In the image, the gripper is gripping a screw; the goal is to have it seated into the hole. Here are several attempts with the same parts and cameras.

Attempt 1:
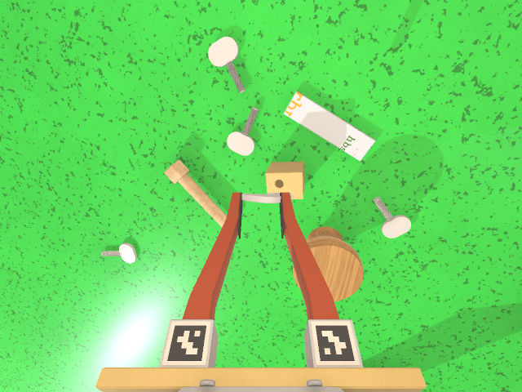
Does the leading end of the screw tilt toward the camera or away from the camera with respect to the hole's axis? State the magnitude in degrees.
away, 12 degrees

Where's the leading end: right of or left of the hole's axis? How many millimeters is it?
right, 9 mm
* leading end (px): (289,196)
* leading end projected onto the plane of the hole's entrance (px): (291,184)
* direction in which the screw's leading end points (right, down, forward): [0.60, -0.02, 0.80]
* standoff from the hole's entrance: 26 mm

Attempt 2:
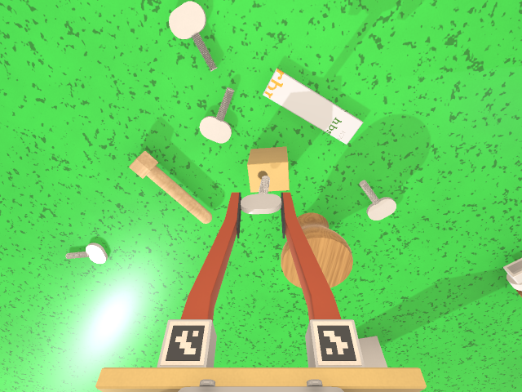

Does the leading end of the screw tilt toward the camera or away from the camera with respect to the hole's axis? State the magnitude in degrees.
toward, 2 degrees

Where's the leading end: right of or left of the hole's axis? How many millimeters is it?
right, 2 mm
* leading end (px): (265,179)
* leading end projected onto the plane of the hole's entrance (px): (266,175)
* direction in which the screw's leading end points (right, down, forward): [0.10, -0.50, 0.86]
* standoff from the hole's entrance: 5 mm

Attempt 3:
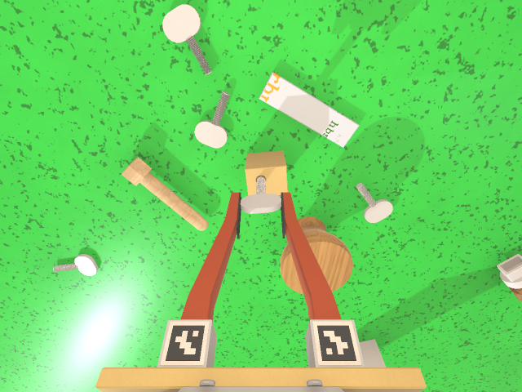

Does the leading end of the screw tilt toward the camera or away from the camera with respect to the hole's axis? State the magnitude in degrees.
0 degrees

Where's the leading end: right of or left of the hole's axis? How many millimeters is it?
0 mm
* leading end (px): (260,180)
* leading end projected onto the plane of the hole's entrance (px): (260,180)
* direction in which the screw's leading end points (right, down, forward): [0.00, -0.47, 0.88]
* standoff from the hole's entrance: 1 mm

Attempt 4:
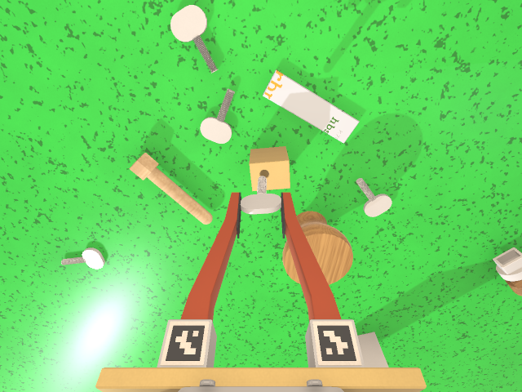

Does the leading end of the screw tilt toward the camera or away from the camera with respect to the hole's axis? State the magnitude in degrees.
toward, 2 degrees

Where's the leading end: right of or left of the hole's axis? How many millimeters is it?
left, 2 mm
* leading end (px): (262,179)
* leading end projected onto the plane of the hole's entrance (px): (262,174)
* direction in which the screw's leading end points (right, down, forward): [0.03, -0.50, 0.87]
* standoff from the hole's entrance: 9 mm

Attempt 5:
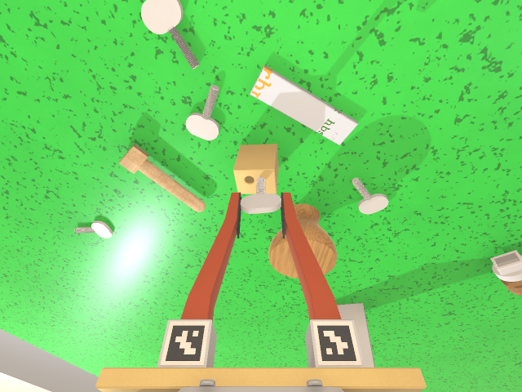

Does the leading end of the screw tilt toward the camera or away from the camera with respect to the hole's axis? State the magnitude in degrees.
away, 15 degrees

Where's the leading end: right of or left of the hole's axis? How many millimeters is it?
right, 8 mm
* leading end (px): (260,180)
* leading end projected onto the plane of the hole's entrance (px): (261,179)
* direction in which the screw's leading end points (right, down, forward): [0.00, -0.47, 0.88]
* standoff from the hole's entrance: 1 mm
